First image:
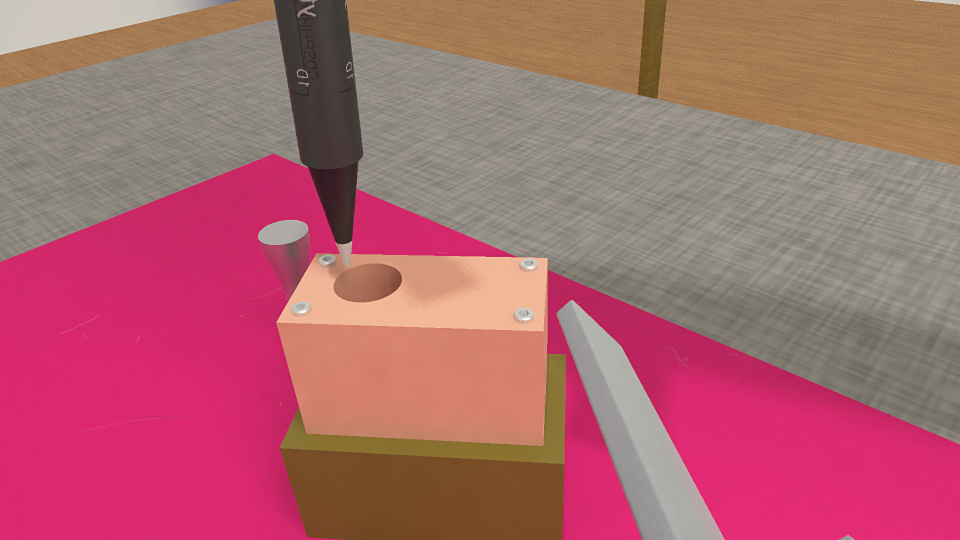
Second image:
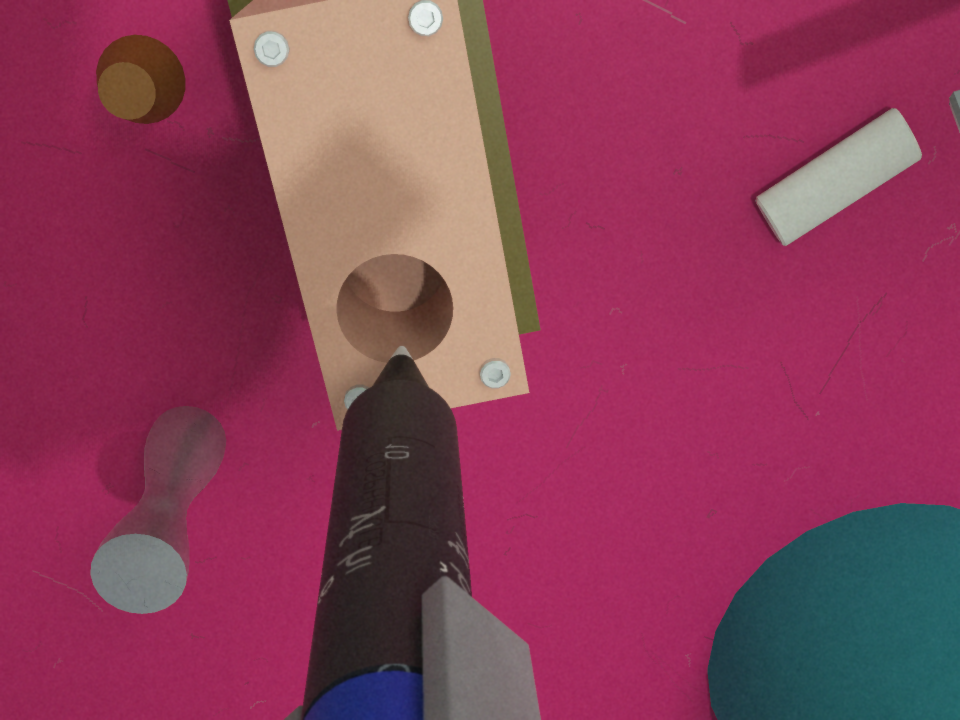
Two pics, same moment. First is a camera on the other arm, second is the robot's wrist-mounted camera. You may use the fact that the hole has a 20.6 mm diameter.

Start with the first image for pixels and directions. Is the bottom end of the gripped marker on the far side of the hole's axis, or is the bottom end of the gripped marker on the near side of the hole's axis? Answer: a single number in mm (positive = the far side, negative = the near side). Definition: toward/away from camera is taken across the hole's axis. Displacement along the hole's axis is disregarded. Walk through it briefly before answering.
The first image: leading end at (347, 265), hole at (367, 282)
The second image: leading end at (401, 350), hole at (395, 309)
Let g be the gap along the axis, d the offset away from the first image's camera, and s the offset to the right in the first image
s ≈ -5.1 mm
In the first image it looks 6.0 mm out along the axis: 0.83 g + 0.55 d + 0.01 s = 6.0
In the second image it looks 1.1 mm across the axis (right is positive): -0.84 d - 0.54 s = 1.1
Solving: g = 6.0 mm, d = 2.0 mm
Answer: +2.0

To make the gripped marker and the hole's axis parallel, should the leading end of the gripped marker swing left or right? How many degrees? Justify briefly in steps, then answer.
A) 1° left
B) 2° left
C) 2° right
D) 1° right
Leading end at (347, 265)
50 mm back along its center line: (324, 101)
If it were straight, that would be at (316, 101)
The difference has a component of 7.9 px right
At about 3.98 px/mm, that's 7.9 / 3.98 = 2.0 mm
Its back end leans asin(2.0 / 50) = 2° that way, so its leading end points left
Answer: C
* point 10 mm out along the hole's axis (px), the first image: (363, 253)
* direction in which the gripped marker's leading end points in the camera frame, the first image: [0.01, 0.83, 0.55]
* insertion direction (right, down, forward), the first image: [0.05, 0.83, 0.55]
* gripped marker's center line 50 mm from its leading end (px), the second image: (398, 480)
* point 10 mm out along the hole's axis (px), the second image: (395, 330)
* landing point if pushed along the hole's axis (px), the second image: (401, 337)
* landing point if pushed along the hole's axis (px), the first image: (350, 281)

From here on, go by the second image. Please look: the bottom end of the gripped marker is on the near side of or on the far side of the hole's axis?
far side

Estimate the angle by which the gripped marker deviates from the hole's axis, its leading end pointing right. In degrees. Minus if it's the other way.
+1
